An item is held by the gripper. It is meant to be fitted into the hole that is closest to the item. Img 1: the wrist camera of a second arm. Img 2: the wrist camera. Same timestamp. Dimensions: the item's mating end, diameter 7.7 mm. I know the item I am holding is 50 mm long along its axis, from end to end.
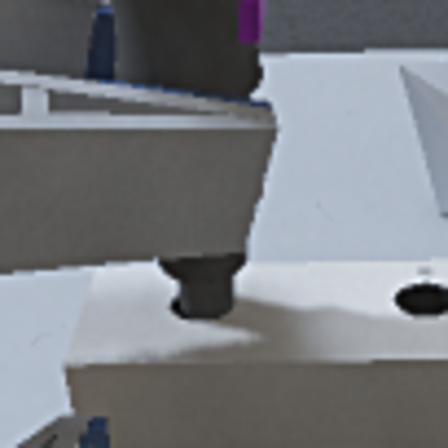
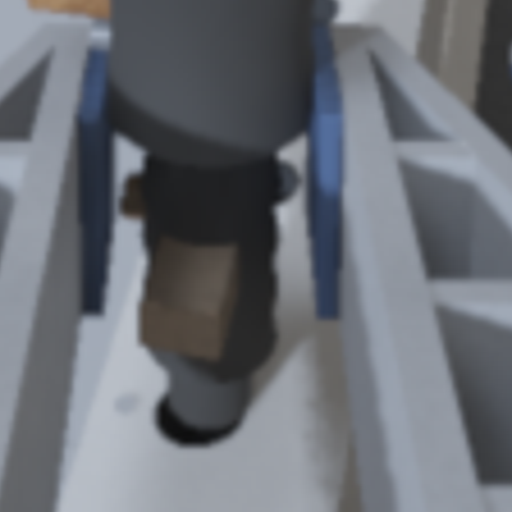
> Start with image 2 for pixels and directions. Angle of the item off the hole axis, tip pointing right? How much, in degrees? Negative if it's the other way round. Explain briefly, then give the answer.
Tip at [210, 397]
30 mm back along its center line: [210, 139]
If it were straight, that would be at [152, 143]
The difference has a component of 57.9 px right
At about 12.29 px/mm, that's 57.9 / 12.29 = 4.7 mm
Its back end leans asin(4.7 / 30) = 9° that way, so its tip points left
So: -9
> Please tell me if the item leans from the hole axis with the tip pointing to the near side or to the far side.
far side
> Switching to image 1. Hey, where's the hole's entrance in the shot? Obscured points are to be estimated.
[201, 303]
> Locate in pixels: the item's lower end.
[207, 302]
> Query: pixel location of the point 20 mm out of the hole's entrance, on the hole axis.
[187, 169]
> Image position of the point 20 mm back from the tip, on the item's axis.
[196, 179]
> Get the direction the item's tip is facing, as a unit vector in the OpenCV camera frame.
[0.00, 0.73, 0.68]
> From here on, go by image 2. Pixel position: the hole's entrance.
[200, 410]
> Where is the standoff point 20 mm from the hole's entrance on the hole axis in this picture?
[162, 248]
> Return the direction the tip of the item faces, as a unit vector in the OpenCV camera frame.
[0.01, 0.84, 0.54]
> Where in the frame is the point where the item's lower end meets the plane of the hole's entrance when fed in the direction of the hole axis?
[211, 402]
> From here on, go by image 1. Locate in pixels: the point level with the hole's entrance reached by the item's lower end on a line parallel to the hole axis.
[208, 306]
